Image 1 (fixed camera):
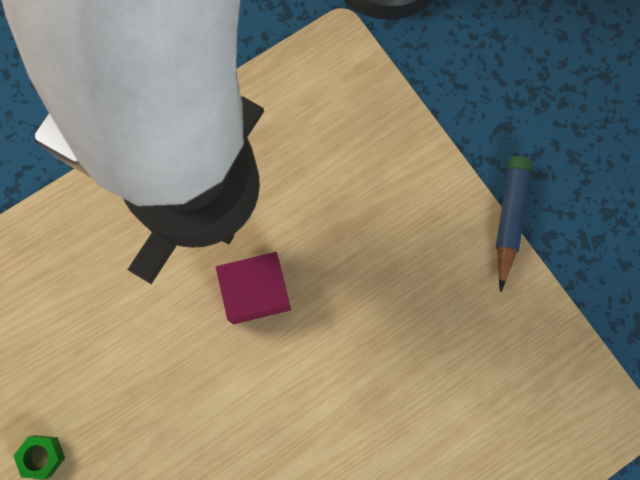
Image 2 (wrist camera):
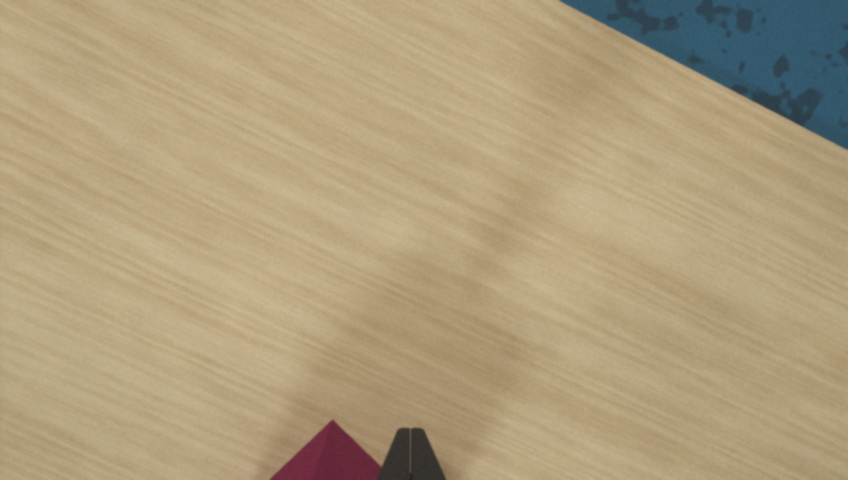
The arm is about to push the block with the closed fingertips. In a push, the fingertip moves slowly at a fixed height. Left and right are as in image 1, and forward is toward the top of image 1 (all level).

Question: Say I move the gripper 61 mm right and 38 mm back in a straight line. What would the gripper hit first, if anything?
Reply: The block
